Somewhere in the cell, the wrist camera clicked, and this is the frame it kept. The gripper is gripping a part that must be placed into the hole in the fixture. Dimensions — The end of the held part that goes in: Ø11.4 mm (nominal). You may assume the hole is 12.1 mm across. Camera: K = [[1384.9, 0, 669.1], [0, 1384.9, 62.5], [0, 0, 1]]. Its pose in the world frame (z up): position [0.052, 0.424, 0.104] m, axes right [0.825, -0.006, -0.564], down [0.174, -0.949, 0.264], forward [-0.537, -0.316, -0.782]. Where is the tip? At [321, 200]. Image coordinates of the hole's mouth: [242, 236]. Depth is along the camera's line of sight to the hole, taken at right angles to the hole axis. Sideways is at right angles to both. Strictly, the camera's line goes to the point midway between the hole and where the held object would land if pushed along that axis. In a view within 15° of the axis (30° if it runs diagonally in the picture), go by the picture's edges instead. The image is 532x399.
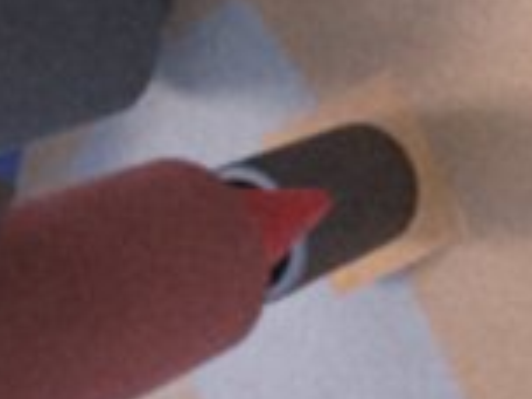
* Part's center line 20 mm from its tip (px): [181, 258]
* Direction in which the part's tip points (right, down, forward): [0.35, -0.15, 0.92]
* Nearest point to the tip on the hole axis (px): [241, 236]
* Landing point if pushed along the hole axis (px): [321, 199]
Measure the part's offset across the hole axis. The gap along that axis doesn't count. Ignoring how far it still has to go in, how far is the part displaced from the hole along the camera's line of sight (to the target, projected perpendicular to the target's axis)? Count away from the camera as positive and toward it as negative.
-10.7 mm
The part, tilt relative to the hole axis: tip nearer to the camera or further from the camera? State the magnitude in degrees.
0 degrees
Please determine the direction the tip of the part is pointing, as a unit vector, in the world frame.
[-0.23, -0.15, -0.96]
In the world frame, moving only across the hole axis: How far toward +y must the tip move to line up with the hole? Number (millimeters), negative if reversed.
-5.1
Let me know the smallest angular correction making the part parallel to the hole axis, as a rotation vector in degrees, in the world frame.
[0, 0, 0]
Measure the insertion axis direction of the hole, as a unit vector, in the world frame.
[-0.23, -0.15, -0.96]
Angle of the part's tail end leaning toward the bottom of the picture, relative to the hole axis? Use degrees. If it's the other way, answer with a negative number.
0
